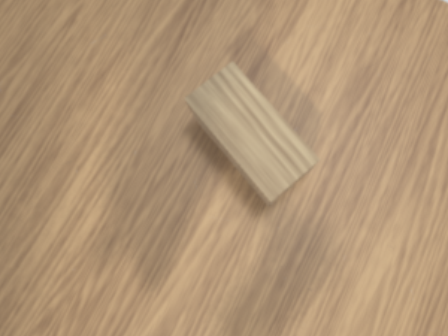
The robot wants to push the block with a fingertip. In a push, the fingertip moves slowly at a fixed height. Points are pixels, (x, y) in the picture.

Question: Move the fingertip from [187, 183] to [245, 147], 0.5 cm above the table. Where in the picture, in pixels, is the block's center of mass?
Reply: [251, 137]

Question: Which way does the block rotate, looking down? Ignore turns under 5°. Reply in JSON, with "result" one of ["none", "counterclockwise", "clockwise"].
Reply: {"result": "none"}
